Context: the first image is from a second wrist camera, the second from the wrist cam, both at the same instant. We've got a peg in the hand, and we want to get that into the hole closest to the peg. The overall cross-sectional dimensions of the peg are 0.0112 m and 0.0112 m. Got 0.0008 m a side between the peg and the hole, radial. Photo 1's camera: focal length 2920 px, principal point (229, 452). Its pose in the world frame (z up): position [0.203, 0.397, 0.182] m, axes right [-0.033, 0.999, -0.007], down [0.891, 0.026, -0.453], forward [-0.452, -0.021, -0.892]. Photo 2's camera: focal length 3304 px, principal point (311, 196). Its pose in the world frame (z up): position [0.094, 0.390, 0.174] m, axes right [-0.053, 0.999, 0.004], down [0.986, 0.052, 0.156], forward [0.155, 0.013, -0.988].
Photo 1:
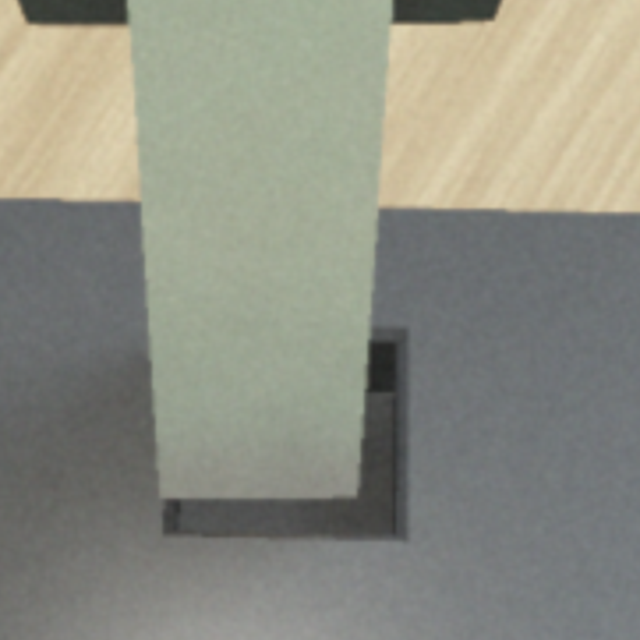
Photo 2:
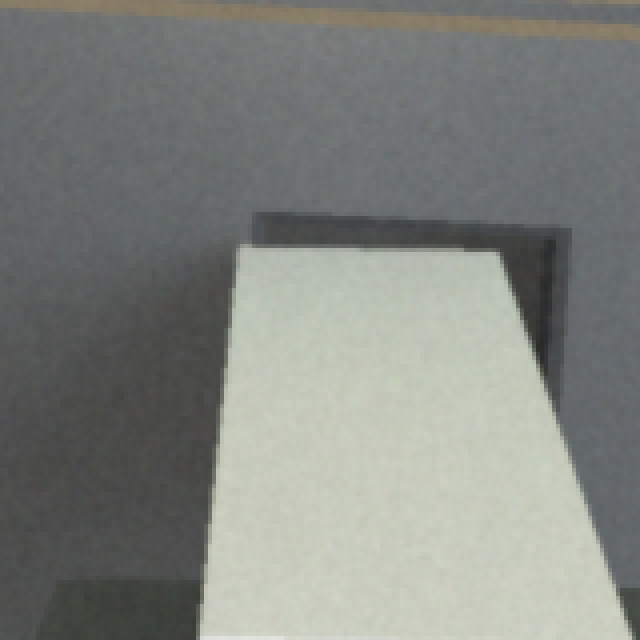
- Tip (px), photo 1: (258, 410)
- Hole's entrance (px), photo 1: (287, 429)
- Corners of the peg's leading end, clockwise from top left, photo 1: (162, 326), (353, 325), (357, 497), (160, 498)
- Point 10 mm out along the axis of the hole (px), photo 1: (289, 346)
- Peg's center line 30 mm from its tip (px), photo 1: (258, 124)
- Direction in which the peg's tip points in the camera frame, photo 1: [0.01, 0.45, 0.89]
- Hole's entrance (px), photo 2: (403, 375)
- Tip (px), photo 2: (365, 375)
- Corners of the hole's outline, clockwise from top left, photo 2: (266, 225), (557, 240), (538, 523), (252, 508)
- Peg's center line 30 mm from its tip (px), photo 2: (382, 555)
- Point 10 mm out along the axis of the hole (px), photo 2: (411, 426)
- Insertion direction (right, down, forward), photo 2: [0.00, -0.16, 0.99]
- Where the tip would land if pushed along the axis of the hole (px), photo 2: (364, 367)
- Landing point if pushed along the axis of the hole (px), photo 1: (258, 424)
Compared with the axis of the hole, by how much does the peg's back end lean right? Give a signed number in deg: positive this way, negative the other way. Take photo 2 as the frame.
0.0
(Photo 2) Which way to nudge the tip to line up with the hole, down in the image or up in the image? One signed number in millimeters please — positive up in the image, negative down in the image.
0
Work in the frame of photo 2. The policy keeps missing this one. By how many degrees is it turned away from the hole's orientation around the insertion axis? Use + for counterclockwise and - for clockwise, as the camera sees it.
1.9°
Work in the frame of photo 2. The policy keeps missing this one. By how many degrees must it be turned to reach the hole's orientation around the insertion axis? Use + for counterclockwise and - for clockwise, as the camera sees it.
-1.9°
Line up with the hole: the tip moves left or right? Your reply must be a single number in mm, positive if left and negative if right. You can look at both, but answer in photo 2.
-2
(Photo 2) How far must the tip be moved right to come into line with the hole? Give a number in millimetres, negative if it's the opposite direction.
2
